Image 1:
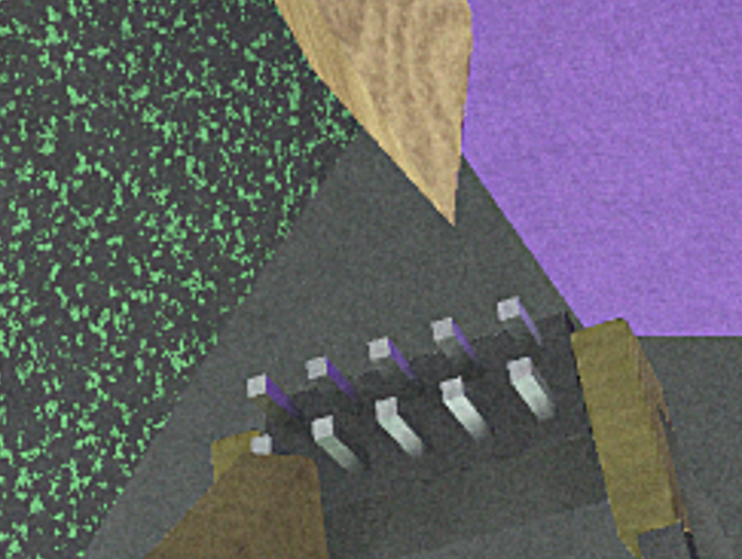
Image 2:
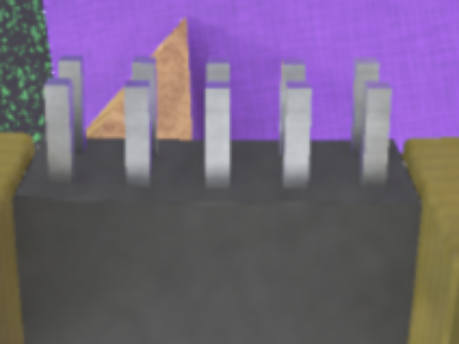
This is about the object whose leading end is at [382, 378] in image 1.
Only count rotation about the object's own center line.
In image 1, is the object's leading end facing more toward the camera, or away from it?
Toward
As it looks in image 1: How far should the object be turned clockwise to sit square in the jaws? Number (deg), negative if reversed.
0
